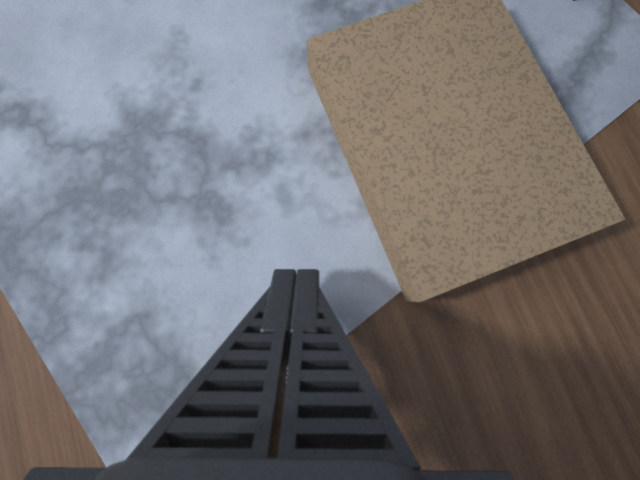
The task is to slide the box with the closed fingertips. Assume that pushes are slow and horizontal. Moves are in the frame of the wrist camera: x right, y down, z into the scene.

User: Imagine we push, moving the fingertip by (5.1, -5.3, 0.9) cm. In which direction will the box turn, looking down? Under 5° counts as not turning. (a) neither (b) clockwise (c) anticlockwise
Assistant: a

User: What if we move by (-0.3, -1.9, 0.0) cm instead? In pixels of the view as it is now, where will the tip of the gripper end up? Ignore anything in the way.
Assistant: (290, 240)

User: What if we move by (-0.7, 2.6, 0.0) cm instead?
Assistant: (281, 344)
